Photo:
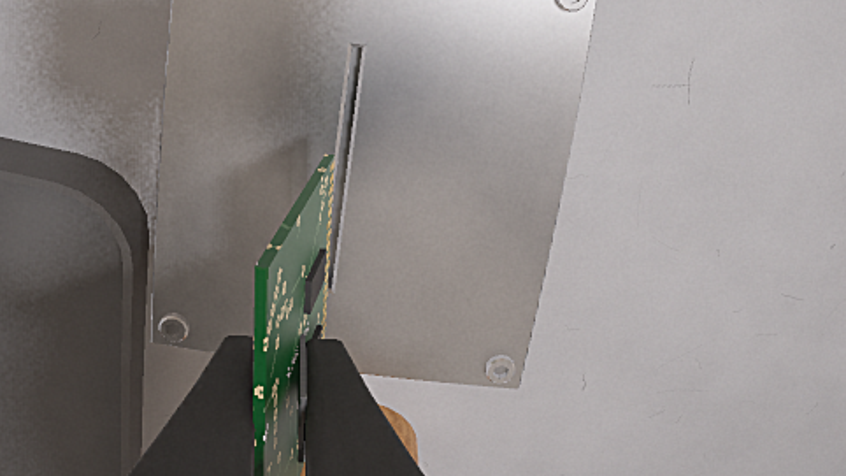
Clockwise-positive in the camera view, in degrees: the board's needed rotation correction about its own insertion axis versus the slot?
3.7°
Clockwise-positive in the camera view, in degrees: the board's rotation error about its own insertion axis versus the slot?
-3.7°
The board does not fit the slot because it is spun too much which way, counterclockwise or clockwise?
counterclockwise
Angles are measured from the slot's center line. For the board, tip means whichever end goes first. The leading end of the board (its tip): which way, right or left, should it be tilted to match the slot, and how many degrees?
Left, 6.1°
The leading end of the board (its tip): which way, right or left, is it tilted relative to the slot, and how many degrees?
Right, 6.1°
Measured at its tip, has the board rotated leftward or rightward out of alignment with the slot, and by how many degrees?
Rightward, 6.1°
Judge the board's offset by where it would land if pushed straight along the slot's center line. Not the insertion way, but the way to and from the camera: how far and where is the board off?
13.4 mm too far from the camera
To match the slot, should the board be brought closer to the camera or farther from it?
Closer
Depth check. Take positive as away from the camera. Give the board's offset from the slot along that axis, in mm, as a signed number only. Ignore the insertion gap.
+13.4
